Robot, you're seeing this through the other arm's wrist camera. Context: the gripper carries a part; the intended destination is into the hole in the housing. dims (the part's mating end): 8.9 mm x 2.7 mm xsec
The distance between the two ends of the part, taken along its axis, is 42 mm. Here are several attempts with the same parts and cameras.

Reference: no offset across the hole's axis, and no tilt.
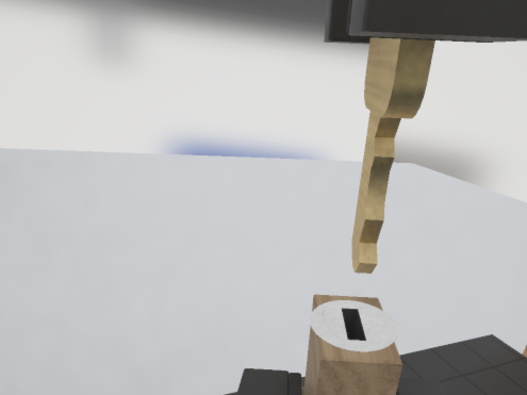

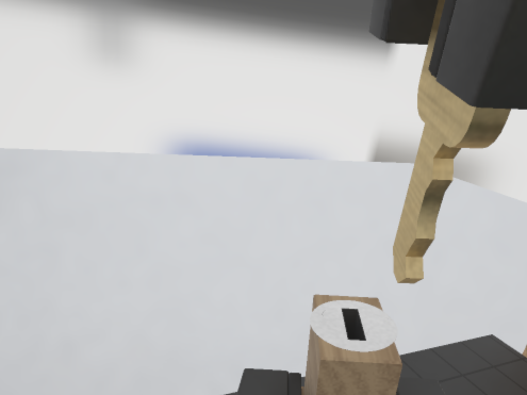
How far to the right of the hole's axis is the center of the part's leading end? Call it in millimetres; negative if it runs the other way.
7
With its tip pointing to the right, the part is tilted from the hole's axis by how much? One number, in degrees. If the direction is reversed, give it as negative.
-3
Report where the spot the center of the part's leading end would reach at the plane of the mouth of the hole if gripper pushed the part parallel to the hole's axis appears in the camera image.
(393,325)
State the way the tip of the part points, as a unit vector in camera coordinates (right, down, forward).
[-0.04, 0.81, 0.58]

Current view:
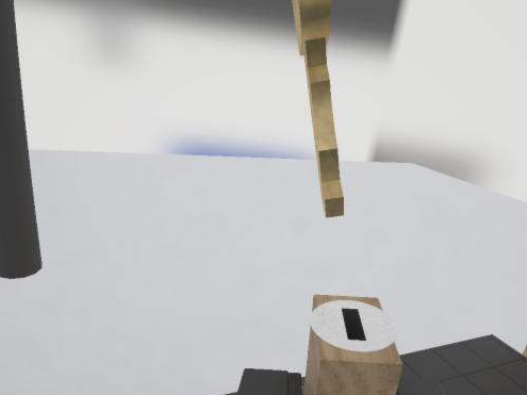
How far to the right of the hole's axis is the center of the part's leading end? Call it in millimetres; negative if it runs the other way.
-5
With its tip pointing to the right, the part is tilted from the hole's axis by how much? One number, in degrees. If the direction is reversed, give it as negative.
14
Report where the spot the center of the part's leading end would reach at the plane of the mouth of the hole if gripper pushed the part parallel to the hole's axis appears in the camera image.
(321,321)
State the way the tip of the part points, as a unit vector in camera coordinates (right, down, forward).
[0.15, 0.96, 0.22]

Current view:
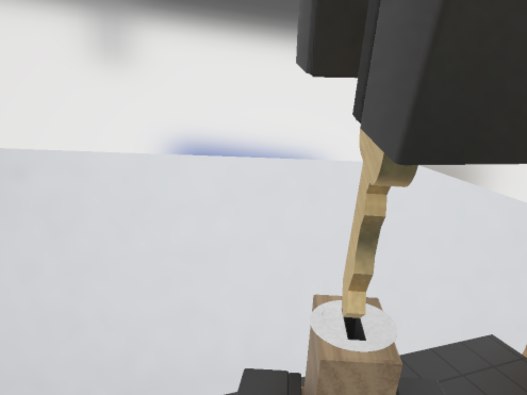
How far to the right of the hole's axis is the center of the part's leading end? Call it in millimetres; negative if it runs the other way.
-1
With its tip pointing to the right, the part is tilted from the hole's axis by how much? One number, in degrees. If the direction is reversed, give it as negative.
-2
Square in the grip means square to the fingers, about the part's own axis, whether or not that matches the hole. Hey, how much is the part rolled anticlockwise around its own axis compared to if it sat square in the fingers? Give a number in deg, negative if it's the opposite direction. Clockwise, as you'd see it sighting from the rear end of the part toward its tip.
-11
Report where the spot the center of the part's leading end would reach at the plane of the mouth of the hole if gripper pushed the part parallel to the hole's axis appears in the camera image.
(346,338)
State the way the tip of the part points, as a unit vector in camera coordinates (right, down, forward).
[-0.04, 0.83, 0.56]

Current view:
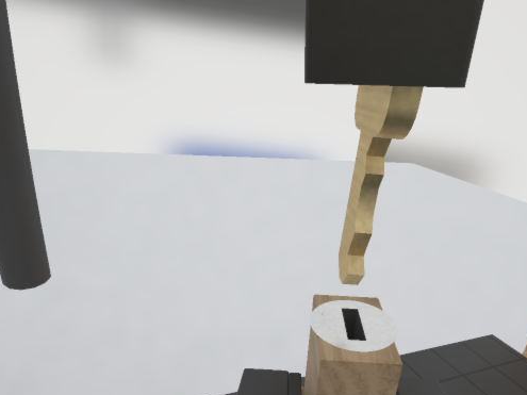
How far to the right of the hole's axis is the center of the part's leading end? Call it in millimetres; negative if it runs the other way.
-2
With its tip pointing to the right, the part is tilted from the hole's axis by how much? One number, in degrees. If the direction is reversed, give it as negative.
-3
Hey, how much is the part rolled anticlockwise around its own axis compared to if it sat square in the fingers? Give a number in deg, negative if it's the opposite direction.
17
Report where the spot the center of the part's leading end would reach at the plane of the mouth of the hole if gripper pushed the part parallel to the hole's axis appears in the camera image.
(342,317)
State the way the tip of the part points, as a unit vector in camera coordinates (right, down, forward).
[-0.10, 0.91, 0.39]
